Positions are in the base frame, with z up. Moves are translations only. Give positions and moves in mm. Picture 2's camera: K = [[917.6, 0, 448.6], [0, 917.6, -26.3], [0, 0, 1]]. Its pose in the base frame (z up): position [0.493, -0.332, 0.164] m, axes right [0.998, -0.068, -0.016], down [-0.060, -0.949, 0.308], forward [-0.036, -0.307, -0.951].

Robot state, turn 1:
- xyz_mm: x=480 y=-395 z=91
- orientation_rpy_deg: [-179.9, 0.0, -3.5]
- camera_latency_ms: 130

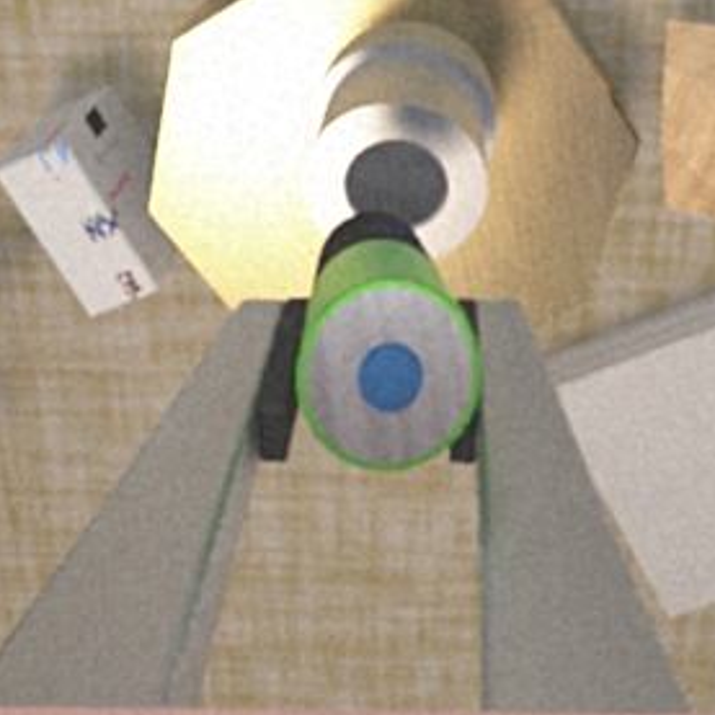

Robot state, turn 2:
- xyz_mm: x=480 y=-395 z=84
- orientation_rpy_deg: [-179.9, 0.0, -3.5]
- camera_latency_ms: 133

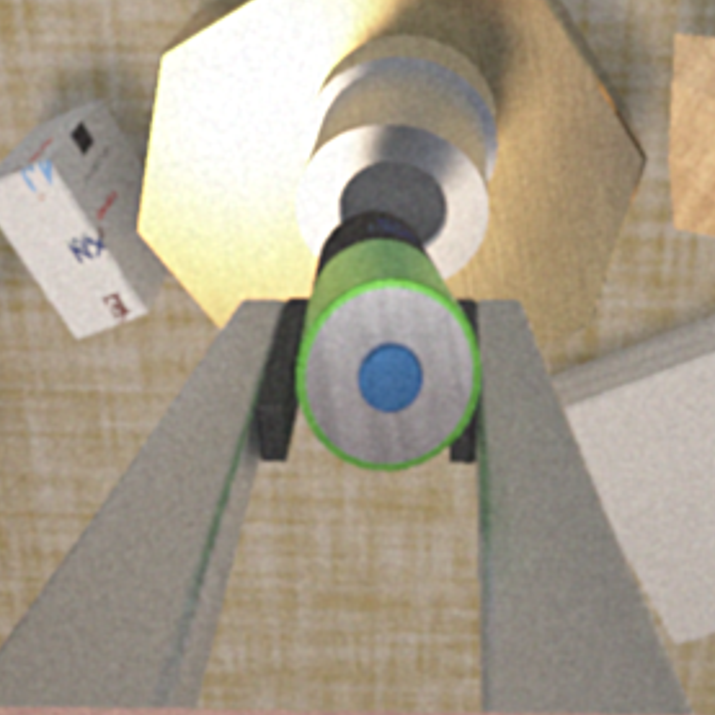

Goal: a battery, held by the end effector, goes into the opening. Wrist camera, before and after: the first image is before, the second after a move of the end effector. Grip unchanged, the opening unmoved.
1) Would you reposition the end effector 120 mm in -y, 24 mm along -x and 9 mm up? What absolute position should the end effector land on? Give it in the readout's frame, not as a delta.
x=456 y=-515 z=93
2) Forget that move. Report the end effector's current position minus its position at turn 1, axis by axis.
x=0 y=0 z=-7
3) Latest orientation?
[-179.9, 0.0, -3.5]
